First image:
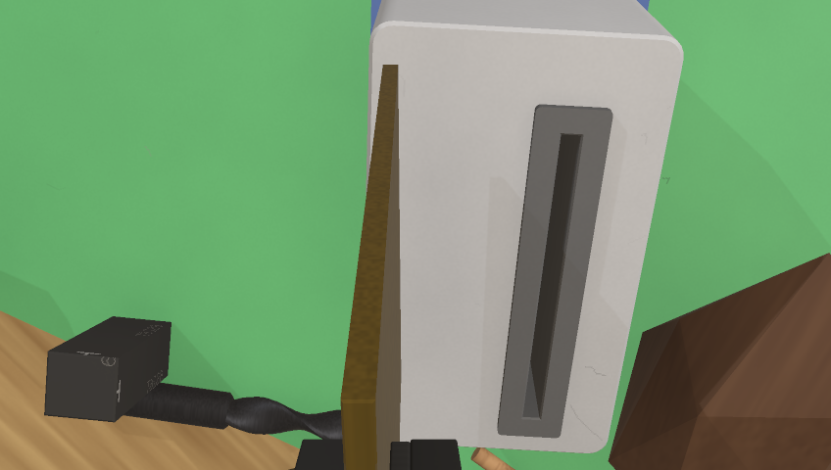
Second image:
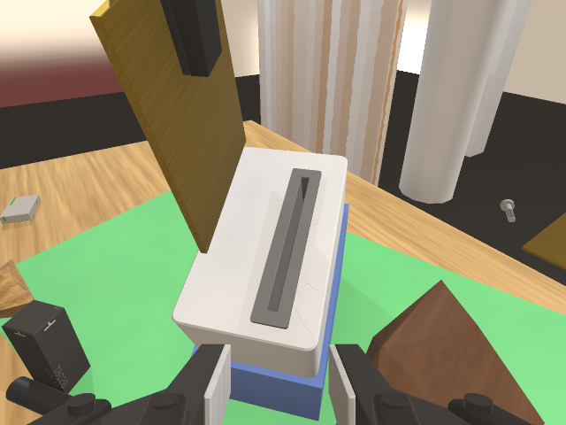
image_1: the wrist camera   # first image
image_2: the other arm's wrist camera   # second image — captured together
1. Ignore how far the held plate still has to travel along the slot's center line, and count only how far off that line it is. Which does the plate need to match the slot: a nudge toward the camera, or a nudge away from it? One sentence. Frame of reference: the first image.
It needs a nudge away from the camera.
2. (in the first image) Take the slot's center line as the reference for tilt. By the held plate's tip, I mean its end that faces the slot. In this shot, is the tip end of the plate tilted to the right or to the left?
It's tilted to the left.
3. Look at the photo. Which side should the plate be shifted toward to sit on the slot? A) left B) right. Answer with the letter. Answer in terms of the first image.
B
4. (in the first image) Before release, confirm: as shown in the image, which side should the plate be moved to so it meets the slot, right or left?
Right
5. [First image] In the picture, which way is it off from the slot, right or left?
left
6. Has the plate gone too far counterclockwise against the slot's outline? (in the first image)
Yes
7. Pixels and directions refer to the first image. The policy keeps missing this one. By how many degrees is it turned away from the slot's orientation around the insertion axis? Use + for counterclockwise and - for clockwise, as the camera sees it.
3°
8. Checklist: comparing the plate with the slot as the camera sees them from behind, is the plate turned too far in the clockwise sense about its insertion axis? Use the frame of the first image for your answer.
No
